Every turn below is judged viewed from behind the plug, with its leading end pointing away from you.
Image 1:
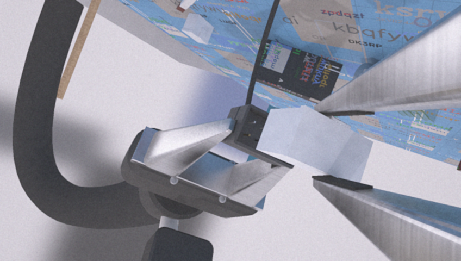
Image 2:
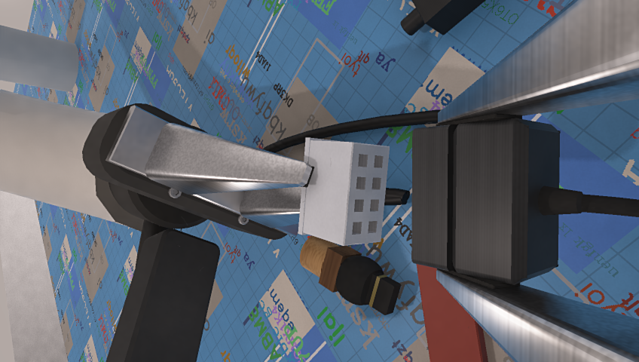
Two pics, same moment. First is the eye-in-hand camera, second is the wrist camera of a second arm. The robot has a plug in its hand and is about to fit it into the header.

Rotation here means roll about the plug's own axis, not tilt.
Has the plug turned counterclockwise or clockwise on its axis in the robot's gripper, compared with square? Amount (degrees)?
clockwise, 21°

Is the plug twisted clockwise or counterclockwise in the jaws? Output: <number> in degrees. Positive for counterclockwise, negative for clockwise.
-21
